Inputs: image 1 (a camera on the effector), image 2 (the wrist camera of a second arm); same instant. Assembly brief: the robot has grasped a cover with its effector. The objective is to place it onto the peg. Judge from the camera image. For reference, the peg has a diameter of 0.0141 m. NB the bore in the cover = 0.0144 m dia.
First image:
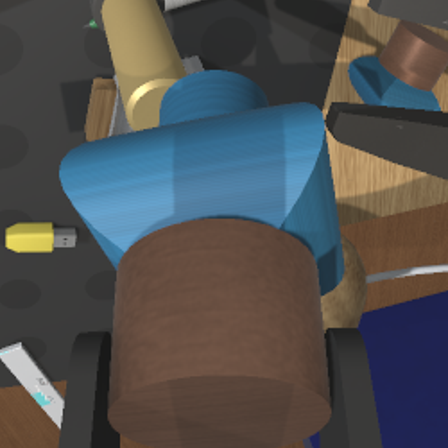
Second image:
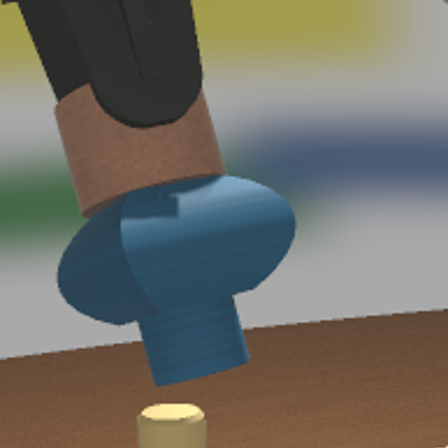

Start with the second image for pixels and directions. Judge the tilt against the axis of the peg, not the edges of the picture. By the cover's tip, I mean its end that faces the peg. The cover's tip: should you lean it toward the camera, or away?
away

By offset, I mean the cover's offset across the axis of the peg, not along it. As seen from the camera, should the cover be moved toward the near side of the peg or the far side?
far

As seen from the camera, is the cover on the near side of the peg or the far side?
near

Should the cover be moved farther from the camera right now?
Yes

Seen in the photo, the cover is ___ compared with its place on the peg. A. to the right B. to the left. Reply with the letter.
A

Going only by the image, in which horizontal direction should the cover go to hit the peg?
Leftward

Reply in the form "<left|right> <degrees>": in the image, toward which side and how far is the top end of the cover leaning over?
left 12
